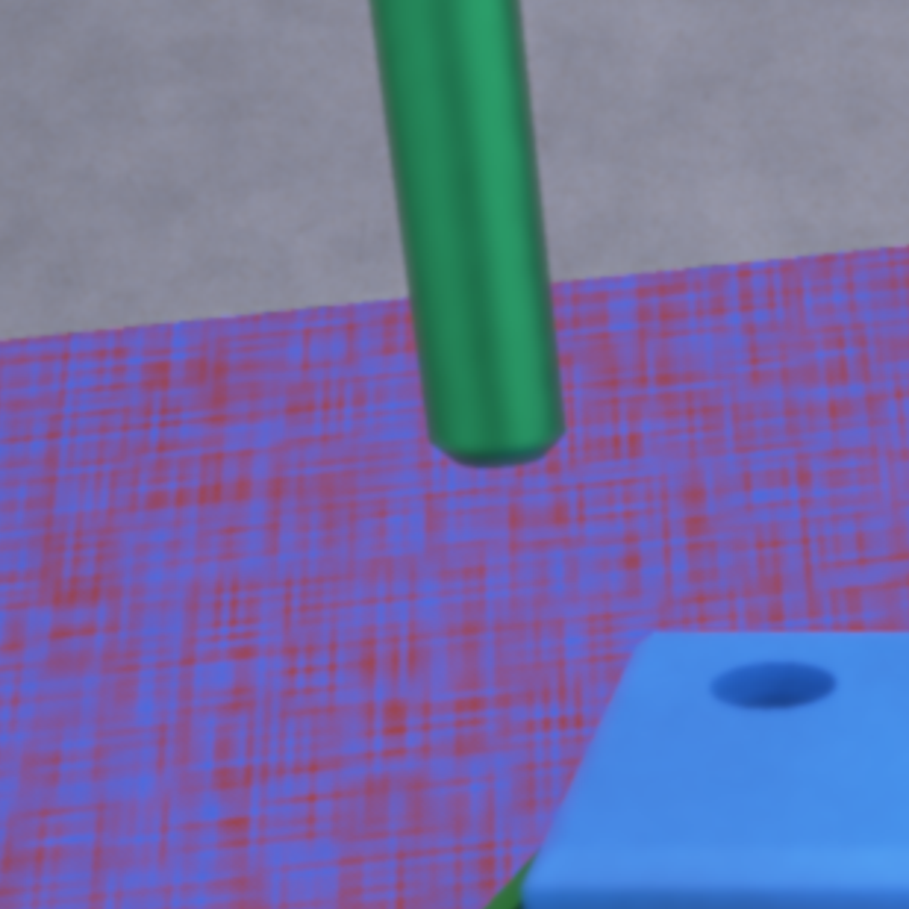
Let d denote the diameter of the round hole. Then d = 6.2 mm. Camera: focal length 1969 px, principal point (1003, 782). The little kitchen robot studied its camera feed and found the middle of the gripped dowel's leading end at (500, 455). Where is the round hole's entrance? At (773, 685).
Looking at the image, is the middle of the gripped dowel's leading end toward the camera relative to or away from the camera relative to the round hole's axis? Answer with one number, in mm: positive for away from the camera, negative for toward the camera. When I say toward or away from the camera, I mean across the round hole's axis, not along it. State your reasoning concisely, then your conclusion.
Leading end at (500, 455), round hole at (773, 685)
Gap along the axis ≈ 13.5 mm
Pushed straight in, it lands at (533, 752)
Its miss has a component of 50.1 px toward the camera
Scale that way ≈ 8.3 px/mm
Offset = 50.1 / 8.3 = 6.0 mm
So: -6.0
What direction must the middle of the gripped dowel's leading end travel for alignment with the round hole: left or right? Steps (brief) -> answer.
Leading end at (500, 455), round hole at (773, 685)
Gap along the axis ≈ 13.5 mm
Pushed straight in, it lands at (533, 752)
Its miss has a component of 244.4 px left
Scale that way ≈ 21.87 px/mm
Offset = 244.4 / 21.87 = 11.2 mm
So: Right
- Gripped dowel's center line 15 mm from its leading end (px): (454, 74)
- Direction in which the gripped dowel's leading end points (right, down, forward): [0.02, 0.91, 0.41]
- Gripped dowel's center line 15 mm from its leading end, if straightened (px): (458, 74)
